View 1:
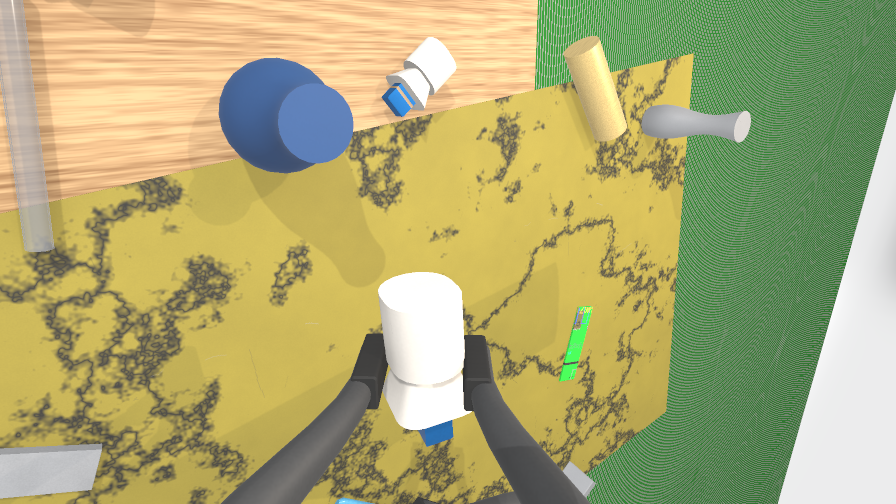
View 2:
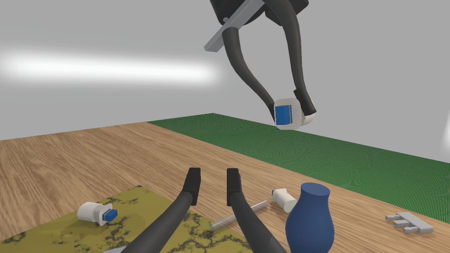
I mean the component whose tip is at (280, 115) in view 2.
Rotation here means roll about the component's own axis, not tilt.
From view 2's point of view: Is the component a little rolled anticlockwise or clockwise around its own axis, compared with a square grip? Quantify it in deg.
Clockwise, 23 degrees

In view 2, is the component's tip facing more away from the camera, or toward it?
Toward

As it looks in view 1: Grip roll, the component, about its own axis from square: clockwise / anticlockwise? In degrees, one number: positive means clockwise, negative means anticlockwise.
-23

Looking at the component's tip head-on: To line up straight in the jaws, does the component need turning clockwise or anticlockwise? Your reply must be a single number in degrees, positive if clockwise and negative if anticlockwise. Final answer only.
-23
